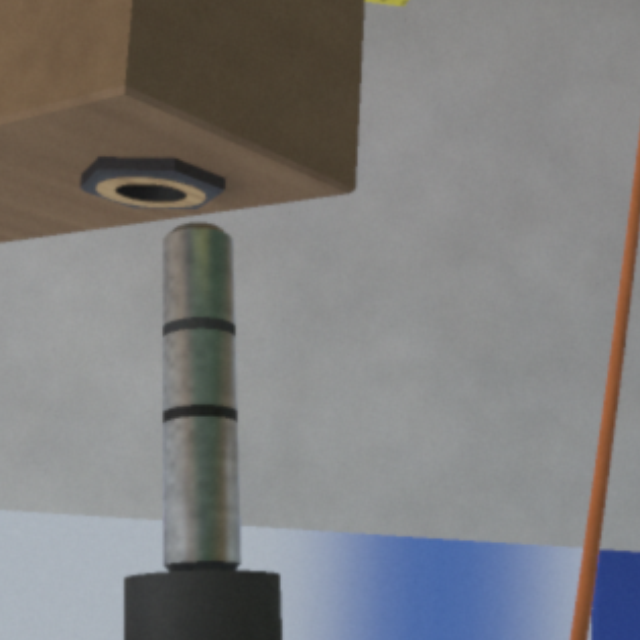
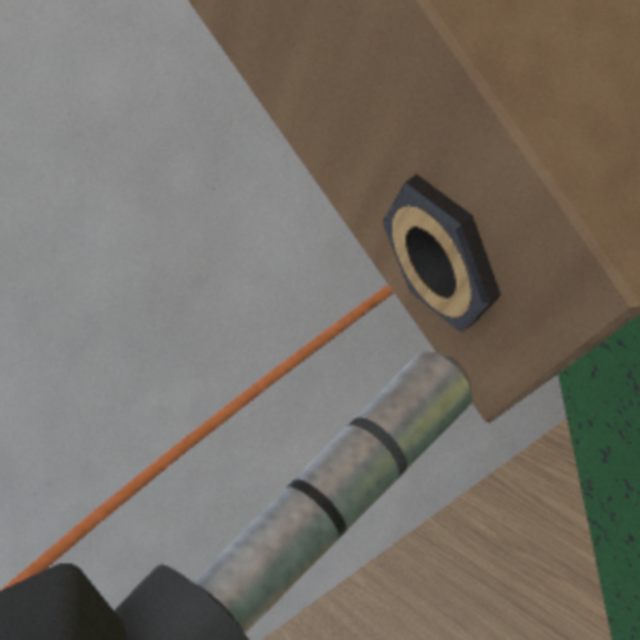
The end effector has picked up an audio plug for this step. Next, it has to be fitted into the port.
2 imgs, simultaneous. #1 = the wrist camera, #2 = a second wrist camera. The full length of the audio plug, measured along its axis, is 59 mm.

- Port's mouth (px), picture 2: [430, 262]

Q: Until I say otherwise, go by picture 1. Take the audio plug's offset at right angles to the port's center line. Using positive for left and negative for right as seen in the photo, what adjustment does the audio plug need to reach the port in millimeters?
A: +4.6 mm

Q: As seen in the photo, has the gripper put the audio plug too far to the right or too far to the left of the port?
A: It has put it too far to the right.
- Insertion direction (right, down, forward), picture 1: [0.06, -0.98, 0.17]

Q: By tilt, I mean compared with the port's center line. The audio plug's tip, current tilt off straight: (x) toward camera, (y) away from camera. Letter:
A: y

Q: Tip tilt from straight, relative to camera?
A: 9° away from the camera.
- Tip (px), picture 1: [197, 231]
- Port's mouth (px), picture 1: [151, 192]

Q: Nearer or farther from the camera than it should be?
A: nearer
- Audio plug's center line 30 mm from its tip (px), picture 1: [202, 576]
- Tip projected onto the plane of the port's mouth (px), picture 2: [502, 335]
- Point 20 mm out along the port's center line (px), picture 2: [248, 396]

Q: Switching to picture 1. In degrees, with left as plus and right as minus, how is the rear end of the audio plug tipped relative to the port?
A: -4°
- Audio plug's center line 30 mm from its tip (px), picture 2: [209, 618]
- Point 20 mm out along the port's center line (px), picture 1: [134, 398]
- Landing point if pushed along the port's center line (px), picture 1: [201, 172]
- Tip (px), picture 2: [450, 373]

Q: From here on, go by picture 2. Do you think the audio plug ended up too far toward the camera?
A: Yes

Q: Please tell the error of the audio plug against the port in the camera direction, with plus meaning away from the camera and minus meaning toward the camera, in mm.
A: -4.0 mm
